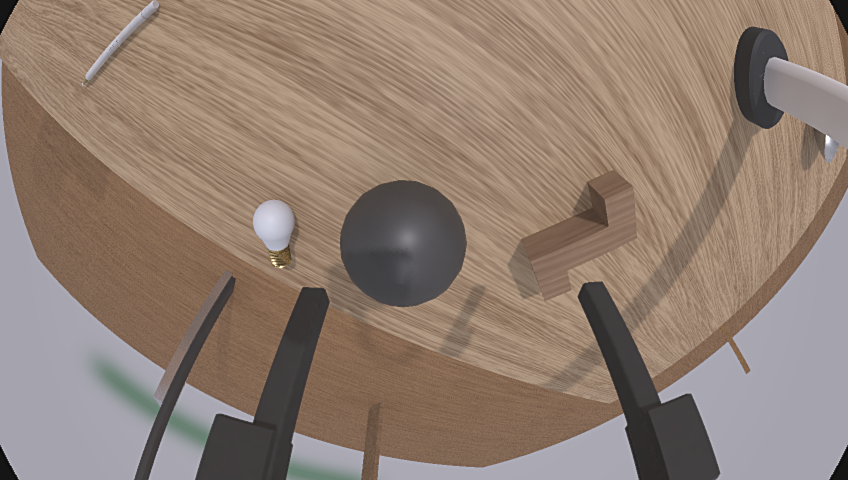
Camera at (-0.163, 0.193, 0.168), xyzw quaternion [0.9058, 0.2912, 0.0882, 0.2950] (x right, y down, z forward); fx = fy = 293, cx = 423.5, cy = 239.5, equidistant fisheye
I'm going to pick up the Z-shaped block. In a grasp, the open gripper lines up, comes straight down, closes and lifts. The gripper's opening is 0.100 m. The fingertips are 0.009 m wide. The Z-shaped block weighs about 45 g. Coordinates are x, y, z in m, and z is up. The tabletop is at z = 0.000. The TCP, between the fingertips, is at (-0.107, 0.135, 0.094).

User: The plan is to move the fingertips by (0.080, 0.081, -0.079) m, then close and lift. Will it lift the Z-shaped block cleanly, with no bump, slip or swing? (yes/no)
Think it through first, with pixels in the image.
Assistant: Open fingertips: (552, 173) and (667, 183)
Their height above the table: 0.015 m
Way in: clear.
The fingers overlap it by 0.011 m from their tips.
They meet a corner or a slope.
That's too steep for friction to hold.
Answer: no

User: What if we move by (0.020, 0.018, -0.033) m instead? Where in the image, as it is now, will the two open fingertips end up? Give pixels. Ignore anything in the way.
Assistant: (401, 239) and (601, 237)

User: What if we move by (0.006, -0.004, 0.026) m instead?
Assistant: (322, 362) and (602, 351)
